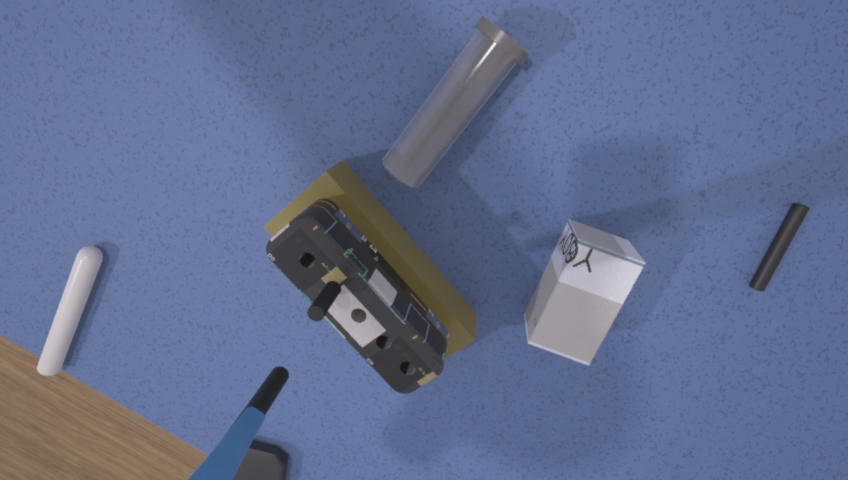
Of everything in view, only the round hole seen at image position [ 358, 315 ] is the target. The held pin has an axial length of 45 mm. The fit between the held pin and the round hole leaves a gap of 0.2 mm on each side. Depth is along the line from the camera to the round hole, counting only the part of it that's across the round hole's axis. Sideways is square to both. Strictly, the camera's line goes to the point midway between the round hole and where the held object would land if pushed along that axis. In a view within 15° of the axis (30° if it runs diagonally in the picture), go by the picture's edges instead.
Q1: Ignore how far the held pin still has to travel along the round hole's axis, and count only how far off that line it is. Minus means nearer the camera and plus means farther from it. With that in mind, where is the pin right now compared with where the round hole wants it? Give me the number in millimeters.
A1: +14.7 mm
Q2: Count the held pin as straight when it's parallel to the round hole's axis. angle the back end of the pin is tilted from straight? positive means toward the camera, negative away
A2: +10°
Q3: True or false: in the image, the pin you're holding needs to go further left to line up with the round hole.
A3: False
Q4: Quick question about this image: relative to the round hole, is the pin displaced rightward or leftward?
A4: It's displaced leftward.
